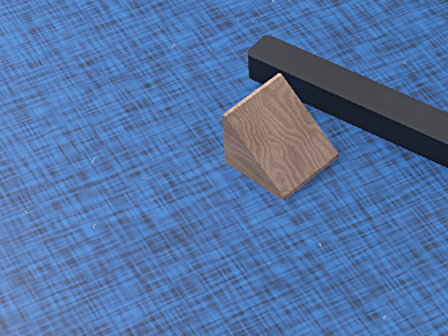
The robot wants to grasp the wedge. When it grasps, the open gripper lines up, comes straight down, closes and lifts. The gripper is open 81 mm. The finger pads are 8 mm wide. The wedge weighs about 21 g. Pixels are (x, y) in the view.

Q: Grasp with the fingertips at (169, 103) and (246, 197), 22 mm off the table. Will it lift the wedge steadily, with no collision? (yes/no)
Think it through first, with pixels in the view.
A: Way in: clear.
Between the pads: nothing. They close 9 mm to the side of it.
Answer: no
